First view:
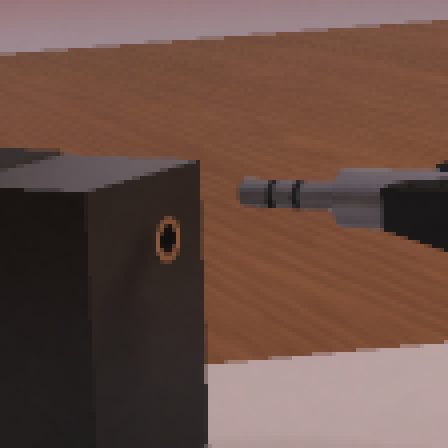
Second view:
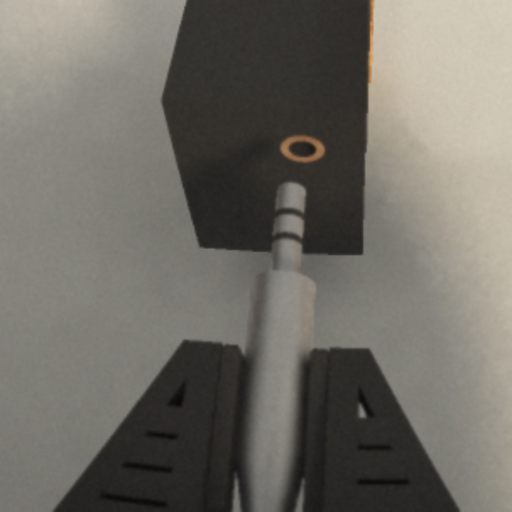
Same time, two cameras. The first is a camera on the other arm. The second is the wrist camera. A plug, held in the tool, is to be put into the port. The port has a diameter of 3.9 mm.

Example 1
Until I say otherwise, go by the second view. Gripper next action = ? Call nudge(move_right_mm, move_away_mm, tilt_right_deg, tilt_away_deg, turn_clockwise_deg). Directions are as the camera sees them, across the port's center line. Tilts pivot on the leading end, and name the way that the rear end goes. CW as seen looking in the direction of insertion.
nudge(1.0, 6.7, 0, 0, 0)
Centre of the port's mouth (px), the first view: (167, 239)
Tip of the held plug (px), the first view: (241, 192)
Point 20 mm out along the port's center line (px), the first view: (308, 249)
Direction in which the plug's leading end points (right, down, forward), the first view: [-0.78, -0.08, 0.63]
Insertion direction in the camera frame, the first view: [-0.78, -0.08, 0.63]
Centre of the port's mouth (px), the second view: (302, 148)
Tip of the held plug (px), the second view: (291, 187)
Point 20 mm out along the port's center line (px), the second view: (293, 273)
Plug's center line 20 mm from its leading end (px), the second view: (280, 331)
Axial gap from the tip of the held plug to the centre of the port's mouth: 11 mm
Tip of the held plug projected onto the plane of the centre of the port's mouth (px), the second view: (297, 118)
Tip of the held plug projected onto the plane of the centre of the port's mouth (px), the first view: (164, 188)
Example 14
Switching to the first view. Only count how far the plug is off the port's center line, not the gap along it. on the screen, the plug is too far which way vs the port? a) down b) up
b
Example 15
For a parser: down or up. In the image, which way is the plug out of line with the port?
up
